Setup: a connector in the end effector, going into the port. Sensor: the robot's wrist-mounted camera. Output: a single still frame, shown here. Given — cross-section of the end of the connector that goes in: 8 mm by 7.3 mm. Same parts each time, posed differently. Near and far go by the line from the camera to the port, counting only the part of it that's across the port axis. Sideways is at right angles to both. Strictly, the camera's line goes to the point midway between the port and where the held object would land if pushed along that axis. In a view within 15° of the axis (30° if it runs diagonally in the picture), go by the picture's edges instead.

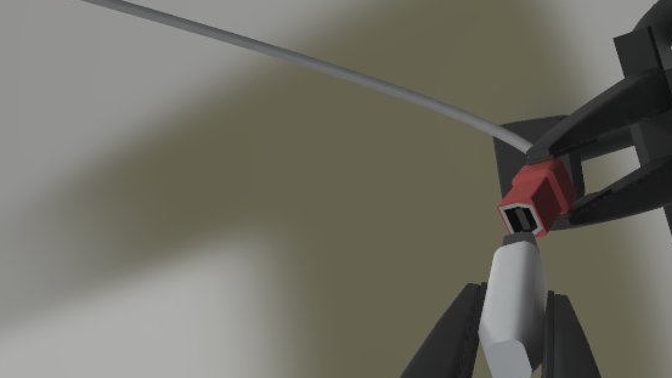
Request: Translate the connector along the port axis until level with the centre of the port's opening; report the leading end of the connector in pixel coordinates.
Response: [540, 219]

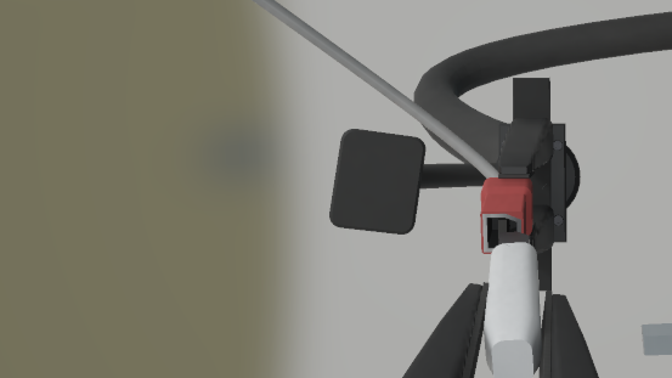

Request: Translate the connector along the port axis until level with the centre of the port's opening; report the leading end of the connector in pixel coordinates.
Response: [516, 239]

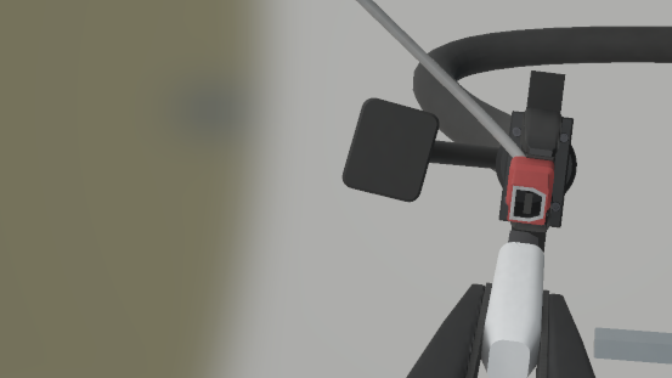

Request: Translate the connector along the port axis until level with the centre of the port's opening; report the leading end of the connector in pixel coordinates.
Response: [527, 204]

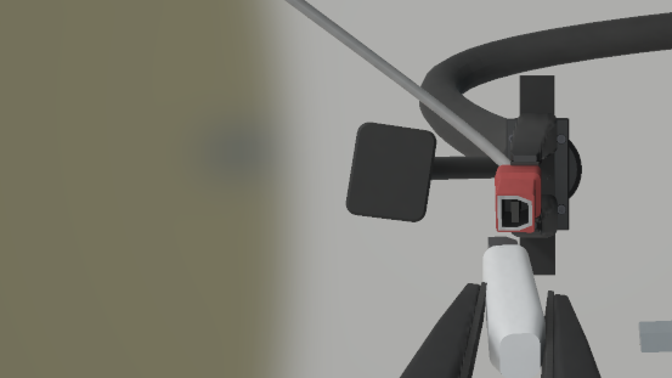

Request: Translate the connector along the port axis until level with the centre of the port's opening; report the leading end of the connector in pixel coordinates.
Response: [509, 213]

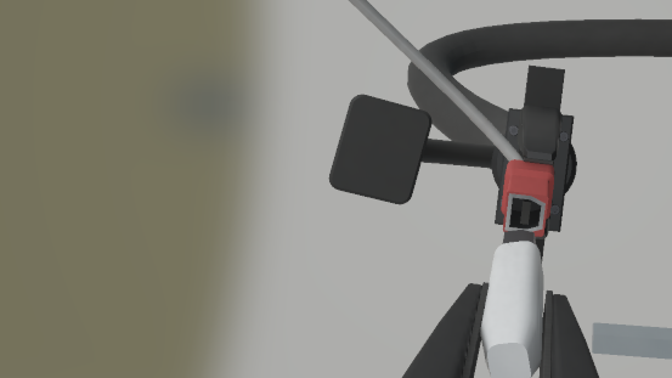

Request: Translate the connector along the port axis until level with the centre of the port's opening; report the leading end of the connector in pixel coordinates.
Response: [523, 227]

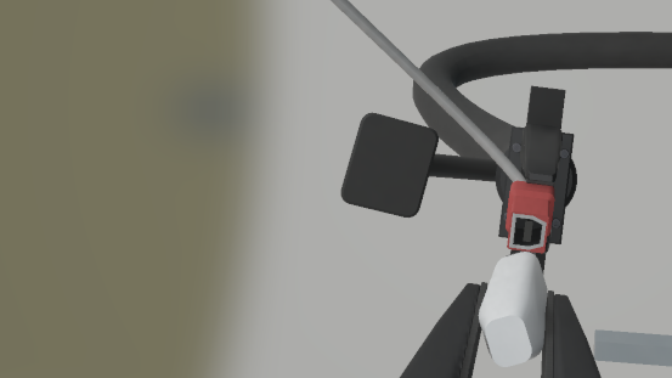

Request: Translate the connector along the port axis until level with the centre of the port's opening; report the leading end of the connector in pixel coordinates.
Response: [528, 227]

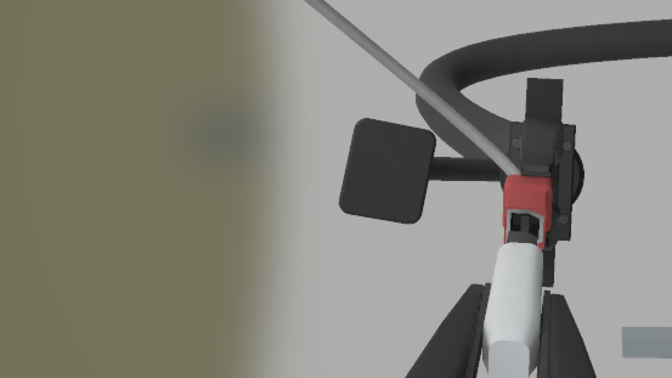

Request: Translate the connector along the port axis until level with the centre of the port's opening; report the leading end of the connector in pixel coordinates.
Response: [524, 228]

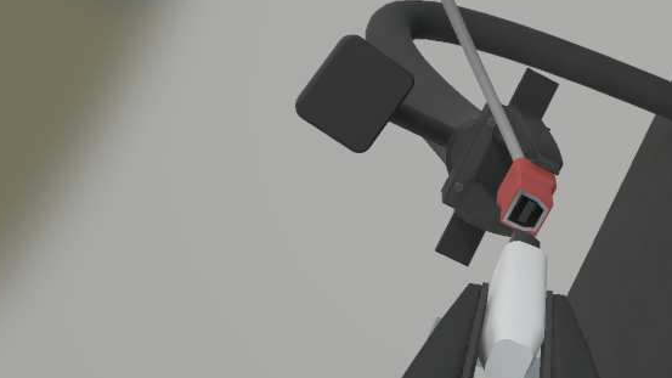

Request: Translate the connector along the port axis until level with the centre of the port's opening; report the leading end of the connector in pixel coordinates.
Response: [523, 219]
